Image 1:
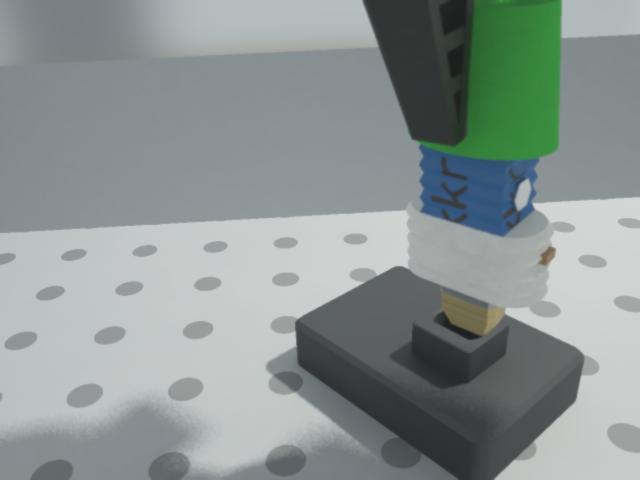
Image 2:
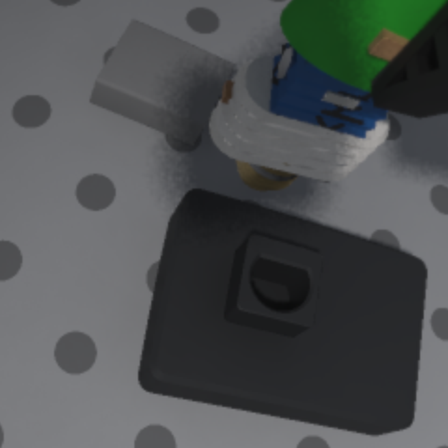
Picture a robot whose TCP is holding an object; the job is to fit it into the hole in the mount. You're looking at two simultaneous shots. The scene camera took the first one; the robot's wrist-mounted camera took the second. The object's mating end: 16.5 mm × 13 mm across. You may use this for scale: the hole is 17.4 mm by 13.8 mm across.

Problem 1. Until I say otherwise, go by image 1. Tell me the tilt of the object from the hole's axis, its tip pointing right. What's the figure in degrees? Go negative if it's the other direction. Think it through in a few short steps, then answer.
Tip at x=472, y=323
50 mm back along its center line: x=478, y=149
If it were straight, that would be at x=488, y=145
The difference has a component of 9.6 px left
At about 4.49 px/mm, that's 9.6 / 4.49 = 2.1 mm
Its rear end leans asin(2.1 / 50) = 2° that way, so its tip points right
Answer: 2
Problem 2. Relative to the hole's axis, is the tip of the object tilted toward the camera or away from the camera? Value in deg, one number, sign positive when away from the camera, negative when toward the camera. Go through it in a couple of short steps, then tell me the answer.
Tip at x=472, y=323
50 mm back along its center line: x=478, y=149
If it were straight, that would be at x=488, y=145
The difference has a component of 3.8 px toward the camera
At about 1.46 px/mm, that's 3.8 / 1.46 = 2.6 mm
Its rear end leans asin(2.6 / 50) = 3° that way, so its tip points away from the camera
Answer: 3
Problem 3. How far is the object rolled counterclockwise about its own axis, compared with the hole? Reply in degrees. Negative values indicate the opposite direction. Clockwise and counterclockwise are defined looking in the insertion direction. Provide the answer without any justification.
6
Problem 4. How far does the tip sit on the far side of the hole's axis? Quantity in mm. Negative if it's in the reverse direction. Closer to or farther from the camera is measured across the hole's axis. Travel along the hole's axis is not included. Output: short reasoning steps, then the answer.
Image 1: tip at x=472, y=323, hole at x=460, y=321
Image 2: tip at x=259, y=172, hole at x=282, y=279
Let g be the gap along the axis, d the offset away from image 1's camera, and s the offset to the right in image 1
s ≈ 3.3 mm
In image 1 it looks -0.1 mm out along the axis: 0.82 g + 0.57 d - 0.01 s = -0.1
In image 2 it looks -25.4 mm across the axis (down is positive): 0.95 d - 0.3 s = -25.4
Solving: g = 17.8 mm, d = -25.7 mm
Answer: -25.7
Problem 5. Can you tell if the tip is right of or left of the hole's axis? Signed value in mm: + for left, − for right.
-3.3
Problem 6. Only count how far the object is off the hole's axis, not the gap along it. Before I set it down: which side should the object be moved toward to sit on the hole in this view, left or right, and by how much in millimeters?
Left, 3.3 millimeters
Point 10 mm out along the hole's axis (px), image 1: x=463, y=295
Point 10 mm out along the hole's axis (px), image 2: x=296, y=268
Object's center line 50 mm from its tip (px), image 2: x=356, y=54
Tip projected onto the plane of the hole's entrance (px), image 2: x=236, y=199
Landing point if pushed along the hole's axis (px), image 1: x=467, y=375
